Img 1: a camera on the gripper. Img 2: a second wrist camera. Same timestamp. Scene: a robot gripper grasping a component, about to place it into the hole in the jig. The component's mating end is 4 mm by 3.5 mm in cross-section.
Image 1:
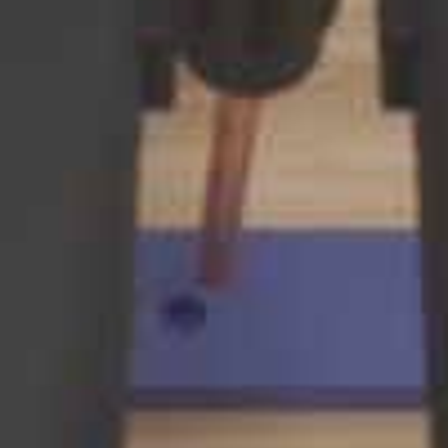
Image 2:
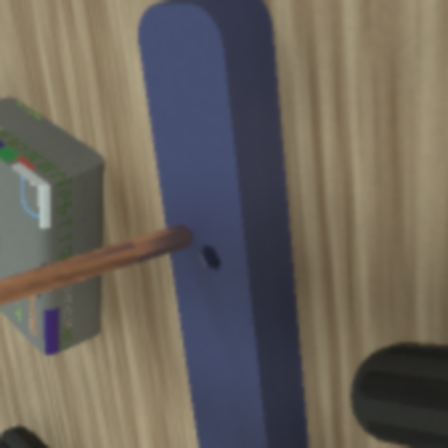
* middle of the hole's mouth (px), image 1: (184, 313)
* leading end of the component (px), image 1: (213, 274)
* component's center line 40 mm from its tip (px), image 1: (244, 67)
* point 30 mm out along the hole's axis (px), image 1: (170, 181)
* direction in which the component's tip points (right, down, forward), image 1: [-0.09, 0.64, 0.76]
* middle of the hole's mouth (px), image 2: (209, 258)
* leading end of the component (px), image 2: (186, 235)
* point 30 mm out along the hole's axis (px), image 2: (41, 331)
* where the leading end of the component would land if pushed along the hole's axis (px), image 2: (187, 234)
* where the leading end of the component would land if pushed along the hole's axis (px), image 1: (213, 275)
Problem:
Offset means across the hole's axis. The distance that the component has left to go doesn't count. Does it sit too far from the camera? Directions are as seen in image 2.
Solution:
Yes.
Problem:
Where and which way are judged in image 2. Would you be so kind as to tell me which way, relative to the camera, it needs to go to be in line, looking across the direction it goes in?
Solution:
Toward the camera
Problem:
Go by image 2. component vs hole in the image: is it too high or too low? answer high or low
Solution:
high
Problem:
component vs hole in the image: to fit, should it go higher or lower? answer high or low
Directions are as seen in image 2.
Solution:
low
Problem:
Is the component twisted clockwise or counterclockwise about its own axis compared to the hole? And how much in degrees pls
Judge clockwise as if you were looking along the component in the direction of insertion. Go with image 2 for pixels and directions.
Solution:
Unclear from this view: somewhere between 16.0 deg clockwise and 13.0 deg counterclockwise. A closer look or another angle would help.
